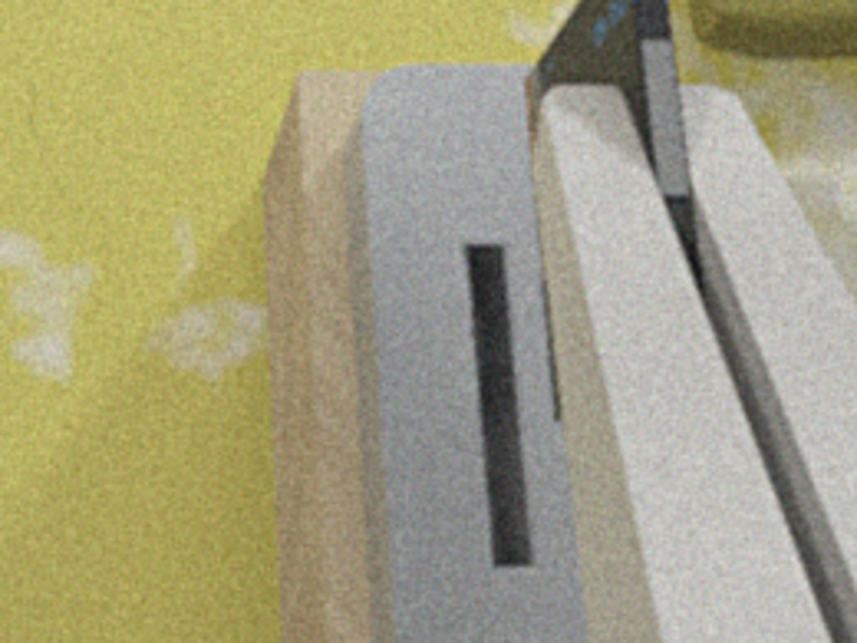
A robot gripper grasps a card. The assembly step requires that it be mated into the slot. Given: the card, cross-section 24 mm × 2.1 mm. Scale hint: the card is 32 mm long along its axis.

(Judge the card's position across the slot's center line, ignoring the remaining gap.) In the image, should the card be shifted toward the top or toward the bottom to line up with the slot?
Toward the bottom
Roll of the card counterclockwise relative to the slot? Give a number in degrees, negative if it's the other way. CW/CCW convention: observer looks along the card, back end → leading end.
-0.5
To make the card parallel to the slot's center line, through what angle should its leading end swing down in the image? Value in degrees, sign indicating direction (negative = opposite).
0.0
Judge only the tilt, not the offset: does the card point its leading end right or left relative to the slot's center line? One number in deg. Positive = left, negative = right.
0.0
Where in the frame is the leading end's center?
(552,245)
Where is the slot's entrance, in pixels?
(499,400)
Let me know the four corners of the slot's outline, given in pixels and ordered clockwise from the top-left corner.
(466,243), (504,242), (534,567), (494,567)
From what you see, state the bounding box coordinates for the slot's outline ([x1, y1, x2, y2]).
[466, 242, 534, 567]
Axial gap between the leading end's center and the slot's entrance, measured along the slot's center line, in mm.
Can't tell exactly when looking along the axis: roughly 22 to 41 mm. A side view would help.
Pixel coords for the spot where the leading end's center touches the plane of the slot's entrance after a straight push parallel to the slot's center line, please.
(491,307)
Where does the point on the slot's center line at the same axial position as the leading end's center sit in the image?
(562,351)
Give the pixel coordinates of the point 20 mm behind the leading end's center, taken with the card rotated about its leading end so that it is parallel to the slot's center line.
(618,179)
